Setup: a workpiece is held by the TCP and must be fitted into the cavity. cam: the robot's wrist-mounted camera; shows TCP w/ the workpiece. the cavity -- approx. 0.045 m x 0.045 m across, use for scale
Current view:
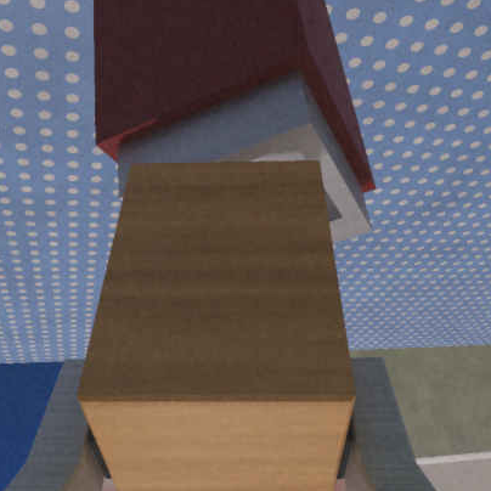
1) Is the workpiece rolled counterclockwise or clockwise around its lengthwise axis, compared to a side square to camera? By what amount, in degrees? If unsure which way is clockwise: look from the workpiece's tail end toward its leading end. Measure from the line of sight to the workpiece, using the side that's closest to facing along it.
Counterclockwise, 3°

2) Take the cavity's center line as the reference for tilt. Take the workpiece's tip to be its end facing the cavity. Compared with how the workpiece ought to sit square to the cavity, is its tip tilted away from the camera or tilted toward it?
Away from the camera

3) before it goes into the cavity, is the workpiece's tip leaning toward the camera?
no

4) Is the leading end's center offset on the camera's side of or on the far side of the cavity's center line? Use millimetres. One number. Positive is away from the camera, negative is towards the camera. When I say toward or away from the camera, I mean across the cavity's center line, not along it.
-19

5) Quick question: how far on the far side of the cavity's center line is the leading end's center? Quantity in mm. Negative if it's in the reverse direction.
-19

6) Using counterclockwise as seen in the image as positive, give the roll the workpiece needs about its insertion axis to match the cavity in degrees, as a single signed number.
25

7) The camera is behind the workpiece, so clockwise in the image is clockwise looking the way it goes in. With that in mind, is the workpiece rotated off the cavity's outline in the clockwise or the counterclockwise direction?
It's rotated off in the clockwise direction.

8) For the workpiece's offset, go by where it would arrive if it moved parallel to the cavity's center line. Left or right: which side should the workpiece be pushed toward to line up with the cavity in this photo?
right

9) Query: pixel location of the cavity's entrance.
(251, 209)

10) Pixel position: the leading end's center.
(228, 229)

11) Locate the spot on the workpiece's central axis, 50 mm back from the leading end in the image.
(223, 399)

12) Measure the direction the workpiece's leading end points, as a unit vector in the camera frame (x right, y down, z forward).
[0.02, -0.72, 0.70]

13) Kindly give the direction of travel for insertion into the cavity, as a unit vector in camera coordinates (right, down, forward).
[-0.12, -0.89, 0.44]

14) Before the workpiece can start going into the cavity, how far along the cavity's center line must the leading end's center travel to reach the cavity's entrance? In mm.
17 mm

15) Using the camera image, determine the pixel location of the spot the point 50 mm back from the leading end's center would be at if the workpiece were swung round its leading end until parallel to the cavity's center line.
(253, 424)

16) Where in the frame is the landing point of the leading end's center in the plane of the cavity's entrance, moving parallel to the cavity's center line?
(221, 176)
